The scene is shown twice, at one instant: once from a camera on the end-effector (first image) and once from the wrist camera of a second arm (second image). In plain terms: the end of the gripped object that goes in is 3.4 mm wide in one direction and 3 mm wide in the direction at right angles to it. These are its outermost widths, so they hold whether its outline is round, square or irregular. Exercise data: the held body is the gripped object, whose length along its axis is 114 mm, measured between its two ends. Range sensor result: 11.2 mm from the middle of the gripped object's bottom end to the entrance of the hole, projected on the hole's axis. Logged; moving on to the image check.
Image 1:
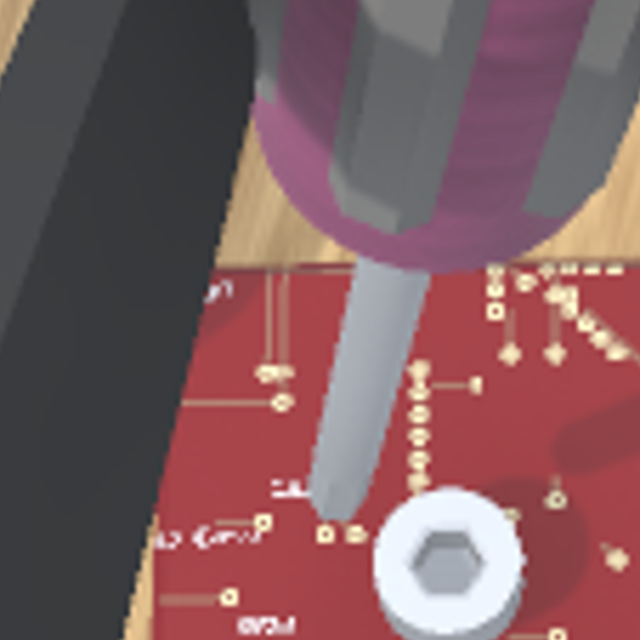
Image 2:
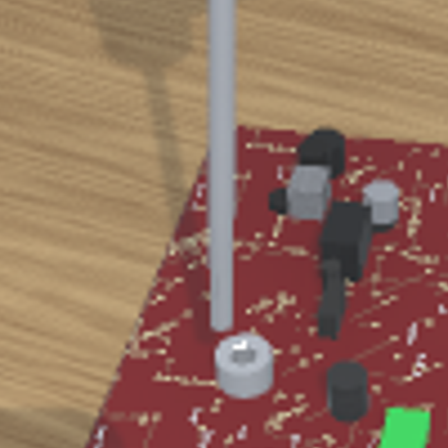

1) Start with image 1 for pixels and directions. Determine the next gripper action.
Tilt the gripped object's back end 6 degrees left and 5 degrees away from the camera, pivoting on its leading end. Shift the gripped object 5.5 mm right and 2.1 mm toward the camera. Then push it straight in.
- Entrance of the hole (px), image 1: [447, 560]
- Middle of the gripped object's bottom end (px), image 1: [336, 493]
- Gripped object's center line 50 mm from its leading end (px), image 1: [397, 253]
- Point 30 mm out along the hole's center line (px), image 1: [423, 409]
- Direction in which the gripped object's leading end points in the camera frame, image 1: [-0.18, 0.33, 0.93]
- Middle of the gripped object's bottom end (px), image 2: [221, 325]
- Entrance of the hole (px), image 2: [243, 353]
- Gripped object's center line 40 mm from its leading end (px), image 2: [222, 79]
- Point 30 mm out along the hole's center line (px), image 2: [225, 199]
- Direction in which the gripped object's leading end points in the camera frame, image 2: [-0.07, 0.78, 0.62]
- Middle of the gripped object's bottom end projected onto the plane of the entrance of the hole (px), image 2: [228, 379]
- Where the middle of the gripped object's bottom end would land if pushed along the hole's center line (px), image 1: [349, 546]
